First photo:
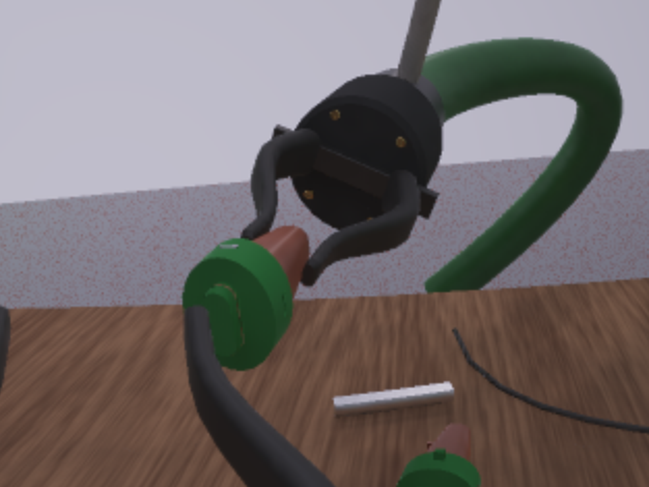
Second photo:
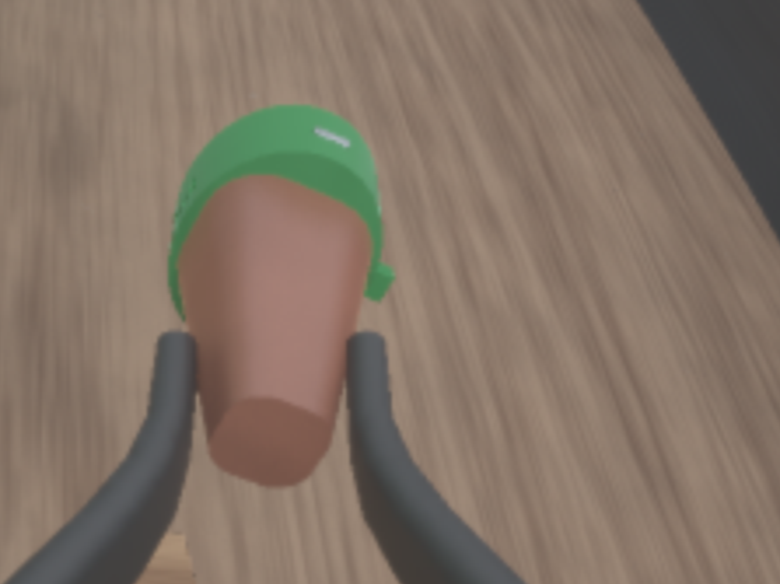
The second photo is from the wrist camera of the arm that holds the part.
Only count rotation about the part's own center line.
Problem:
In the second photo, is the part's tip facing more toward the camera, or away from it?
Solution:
away
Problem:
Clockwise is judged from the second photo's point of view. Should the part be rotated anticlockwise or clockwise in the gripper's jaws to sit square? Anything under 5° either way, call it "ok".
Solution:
anticlockwise
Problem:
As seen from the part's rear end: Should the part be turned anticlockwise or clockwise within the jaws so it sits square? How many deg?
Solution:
26.8° anticlockwise
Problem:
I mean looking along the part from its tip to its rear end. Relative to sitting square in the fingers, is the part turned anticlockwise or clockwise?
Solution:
anticlockwise
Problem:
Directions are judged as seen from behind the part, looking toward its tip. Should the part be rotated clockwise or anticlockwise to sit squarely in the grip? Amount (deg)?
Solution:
26.8° anticlockwise
